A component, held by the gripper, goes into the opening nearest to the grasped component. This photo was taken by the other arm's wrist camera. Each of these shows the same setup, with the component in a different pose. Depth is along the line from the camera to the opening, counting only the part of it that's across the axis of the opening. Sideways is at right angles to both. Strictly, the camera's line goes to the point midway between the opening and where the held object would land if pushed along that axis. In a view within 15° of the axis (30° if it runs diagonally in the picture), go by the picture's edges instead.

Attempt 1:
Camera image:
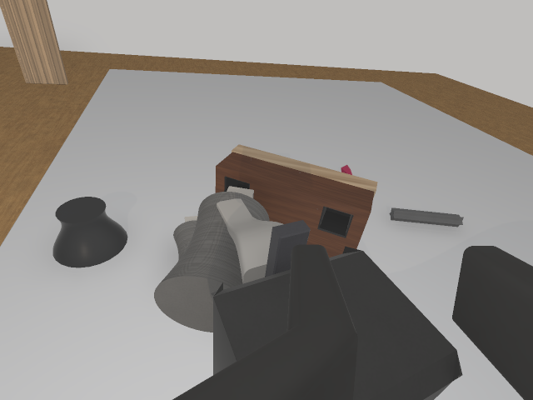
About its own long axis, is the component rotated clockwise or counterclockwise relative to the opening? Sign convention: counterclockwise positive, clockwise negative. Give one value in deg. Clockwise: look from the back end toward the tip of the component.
0
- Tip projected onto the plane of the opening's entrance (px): [243, 195]
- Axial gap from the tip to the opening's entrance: 3.6 mm

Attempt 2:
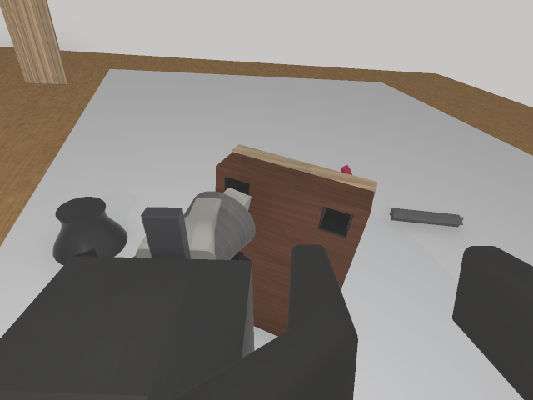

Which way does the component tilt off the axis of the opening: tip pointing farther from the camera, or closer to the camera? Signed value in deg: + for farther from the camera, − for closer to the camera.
0

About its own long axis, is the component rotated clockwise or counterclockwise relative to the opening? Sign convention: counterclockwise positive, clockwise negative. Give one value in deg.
-6

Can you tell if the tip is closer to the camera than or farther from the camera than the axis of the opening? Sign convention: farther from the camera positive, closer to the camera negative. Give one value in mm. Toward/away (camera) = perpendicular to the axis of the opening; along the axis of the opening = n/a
1.1
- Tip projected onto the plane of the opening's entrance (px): [241, 197]
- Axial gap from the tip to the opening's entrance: 4.9 mm

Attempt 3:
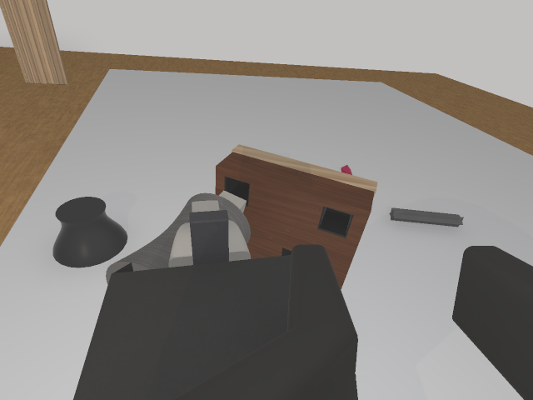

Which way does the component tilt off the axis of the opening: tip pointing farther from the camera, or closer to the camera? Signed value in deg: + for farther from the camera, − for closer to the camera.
3

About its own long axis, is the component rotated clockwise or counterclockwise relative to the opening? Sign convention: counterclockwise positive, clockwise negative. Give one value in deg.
-9

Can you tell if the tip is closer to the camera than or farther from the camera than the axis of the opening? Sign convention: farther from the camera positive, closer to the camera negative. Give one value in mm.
2.7
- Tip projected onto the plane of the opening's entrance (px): [239, 198]
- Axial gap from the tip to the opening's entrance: 9.4 mm

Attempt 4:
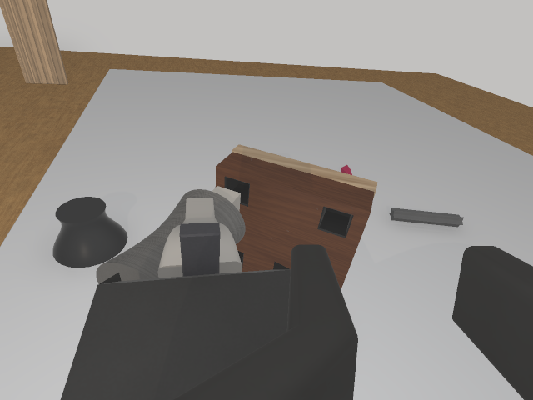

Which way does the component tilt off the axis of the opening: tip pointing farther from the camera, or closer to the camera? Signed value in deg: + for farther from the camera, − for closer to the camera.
0

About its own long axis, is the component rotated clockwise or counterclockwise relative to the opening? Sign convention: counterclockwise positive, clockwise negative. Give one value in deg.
0

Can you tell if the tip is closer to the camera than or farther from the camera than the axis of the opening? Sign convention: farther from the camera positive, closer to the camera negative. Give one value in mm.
0.0
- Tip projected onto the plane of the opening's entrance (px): [236, 191]
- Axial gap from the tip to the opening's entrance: 11.0 mm

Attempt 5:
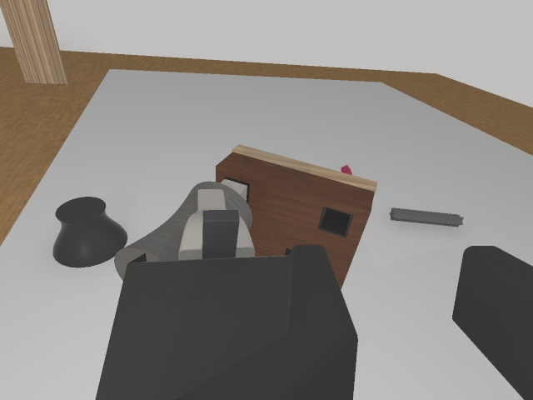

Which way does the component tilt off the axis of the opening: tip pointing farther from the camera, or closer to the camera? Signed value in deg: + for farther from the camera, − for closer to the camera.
0

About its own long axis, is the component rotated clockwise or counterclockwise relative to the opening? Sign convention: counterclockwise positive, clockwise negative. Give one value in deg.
0

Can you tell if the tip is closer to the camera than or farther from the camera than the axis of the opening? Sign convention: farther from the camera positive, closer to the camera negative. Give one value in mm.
0.1
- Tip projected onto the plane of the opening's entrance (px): [236, 191]
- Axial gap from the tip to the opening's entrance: 0.8 mm

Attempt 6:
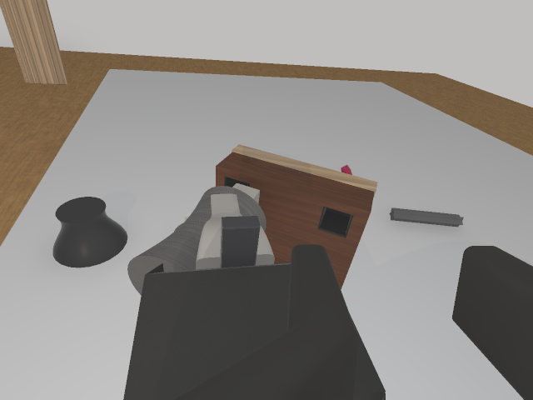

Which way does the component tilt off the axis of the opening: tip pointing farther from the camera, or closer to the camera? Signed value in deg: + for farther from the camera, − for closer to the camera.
0

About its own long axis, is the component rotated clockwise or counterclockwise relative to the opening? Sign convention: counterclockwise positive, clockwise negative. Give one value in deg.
0
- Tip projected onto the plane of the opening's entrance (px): [249, 194]
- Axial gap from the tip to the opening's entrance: 2.6 mm

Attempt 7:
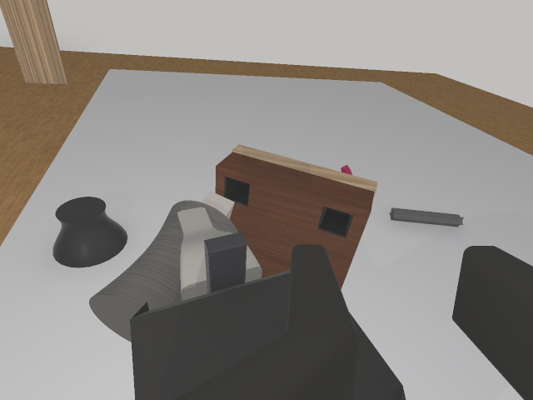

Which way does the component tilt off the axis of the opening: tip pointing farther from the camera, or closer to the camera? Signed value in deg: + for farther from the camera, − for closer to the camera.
-2

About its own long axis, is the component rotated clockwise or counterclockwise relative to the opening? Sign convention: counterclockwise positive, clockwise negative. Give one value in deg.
-12
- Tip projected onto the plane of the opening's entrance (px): [234, 190]
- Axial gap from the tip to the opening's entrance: 19.1 mm

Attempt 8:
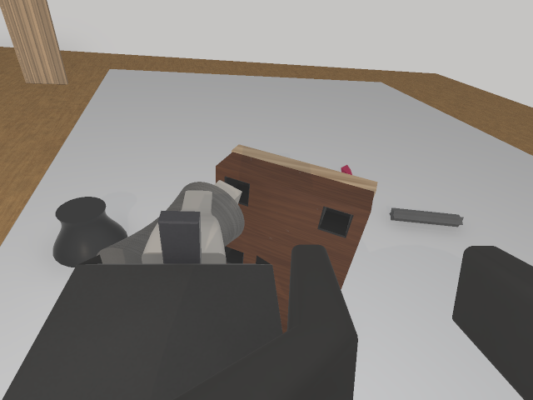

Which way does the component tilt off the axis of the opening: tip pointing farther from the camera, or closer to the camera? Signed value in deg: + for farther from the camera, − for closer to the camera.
2

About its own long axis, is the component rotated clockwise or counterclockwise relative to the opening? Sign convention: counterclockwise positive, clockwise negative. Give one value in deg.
-12

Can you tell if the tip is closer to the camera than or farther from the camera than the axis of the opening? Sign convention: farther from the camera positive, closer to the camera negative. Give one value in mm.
-0.4
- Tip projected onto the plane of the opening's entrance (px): [234, 188]
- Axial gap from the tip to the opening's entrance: 8.7 mm
